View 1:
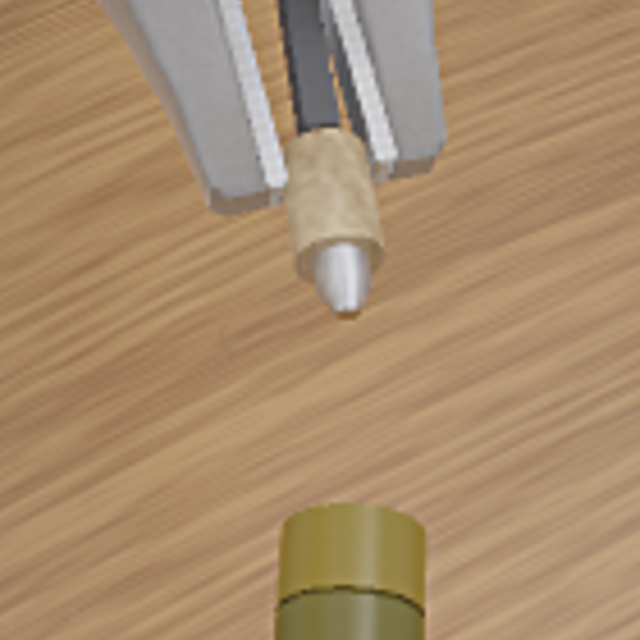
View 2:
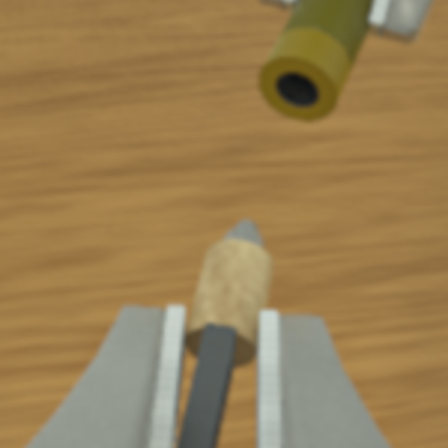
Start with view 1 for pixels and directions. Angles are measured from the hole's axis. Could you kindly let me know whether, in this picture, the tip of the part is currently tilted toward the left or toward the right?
The tip is tilted toward the right.
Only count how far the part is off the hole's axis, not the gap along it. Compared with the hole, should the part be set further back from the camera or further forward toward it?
Further forward
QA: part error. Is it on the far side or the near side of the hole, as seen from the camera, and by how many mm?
Far side, 3.2 mm
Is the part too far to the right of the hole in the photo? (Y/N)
N
